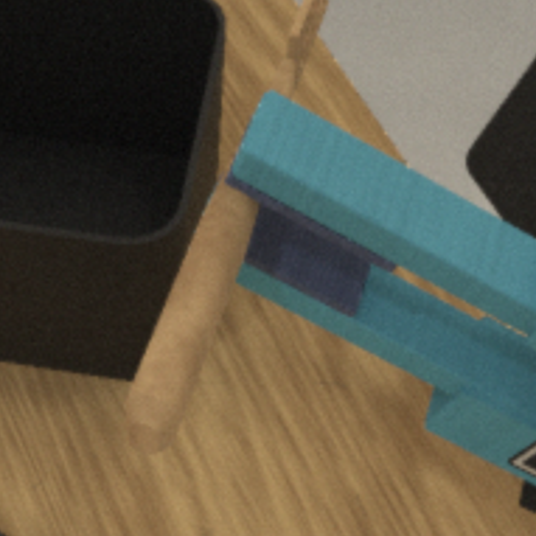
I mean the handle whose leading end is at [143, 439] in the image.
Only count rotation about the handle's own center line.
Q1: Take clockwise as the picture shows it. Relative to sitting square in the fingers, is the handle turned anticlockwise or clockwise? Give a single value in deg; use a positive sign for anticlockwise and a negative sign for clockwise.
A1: 18
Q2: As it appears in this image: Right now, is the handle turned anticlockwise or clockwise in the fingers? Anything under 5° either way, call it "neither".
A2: anticlockwise
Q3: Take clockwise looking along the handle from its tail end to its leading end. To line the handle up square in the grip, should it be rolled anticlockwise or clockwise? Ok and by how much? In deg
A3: anticlockwise, 18°
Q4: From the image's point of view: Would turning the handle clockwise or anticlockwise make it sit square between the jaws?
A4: clockwise
